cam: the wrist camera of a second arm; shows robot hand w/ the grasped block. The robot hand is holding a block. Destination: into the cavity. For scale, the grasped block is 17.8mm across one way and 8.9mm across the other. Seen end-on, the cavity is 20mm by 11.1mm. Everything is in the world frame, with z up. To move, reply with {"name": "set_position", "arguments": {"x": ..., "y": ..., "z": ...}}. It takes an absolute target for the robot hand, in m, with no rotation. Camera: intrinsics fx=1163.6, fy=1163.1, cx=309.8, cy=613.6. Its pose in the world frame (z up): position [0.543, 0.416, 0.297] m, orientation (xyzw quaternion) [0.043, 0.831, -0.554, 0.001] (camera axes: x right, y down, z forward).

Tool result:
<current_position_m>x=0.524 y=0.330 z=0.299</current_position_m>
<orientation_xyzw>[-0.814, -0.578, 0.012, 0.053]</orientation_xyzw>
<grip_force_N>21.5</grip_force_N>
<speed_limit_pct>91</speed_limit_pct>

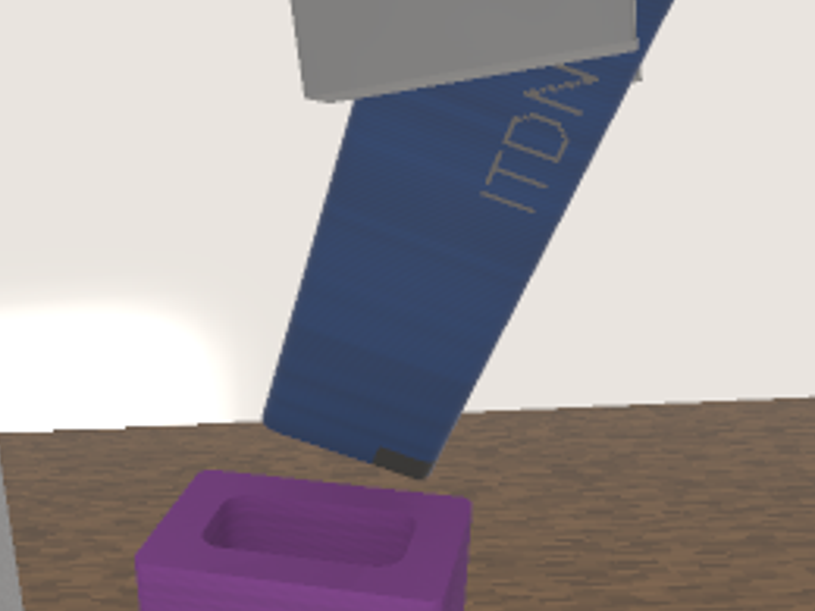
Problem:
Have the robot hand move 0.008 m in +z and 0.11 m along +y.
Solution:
{"name": "set_position", "arguments": {"x": 0.524, "y": 0.440, "z": 0.307}}
